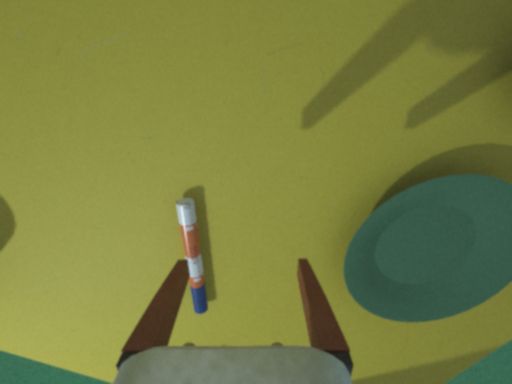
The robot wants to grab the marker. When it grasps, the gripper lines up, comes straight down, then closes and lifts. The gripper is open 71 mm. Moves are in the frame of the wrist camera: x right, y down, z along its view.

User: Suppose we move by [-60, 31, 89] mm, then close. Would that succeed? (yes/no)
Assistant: no

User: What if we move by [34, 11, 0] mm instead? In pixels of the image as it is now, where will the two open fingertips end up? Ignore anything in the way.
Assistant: [241, 284] and [349, 284]

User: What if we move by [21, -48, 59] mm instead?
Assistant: [229, 193] and [310, 192]
